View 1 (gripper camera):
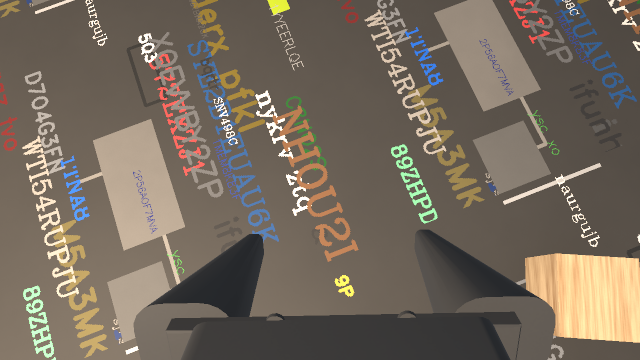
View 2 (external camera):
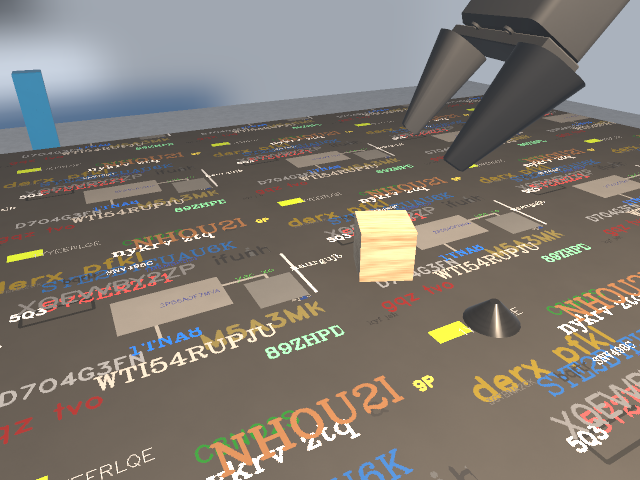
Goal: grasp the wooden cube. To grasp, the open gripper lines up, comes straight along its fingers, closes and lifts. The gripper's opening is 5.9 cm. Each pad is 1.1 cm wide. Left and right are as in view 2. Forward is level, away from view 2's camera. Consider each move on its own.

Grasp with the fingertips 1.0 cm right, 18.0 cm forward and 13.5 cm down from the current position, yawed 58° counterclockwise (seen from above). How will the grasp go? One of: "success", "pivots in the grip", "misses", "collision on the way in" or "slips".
slips

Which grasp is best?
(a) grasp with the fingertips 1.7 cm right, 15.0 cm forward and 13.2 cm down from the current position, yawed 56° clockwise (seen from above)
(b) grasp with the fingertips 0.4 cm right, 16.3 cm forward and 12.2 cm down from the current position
(b)

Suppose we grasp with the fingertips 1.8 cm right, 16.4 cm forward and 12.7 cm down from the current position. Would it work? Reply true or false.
true

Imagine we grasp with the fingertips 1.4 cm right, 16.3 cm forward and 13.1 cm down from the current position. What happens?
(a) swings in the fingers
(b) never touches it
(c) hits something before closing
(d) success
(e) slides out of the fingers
d

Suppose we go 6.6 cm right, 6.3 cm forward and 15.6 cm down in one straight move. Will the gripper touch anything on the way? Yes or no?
No

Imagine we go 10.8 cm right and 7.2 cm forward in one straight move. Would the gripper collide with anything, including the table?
No
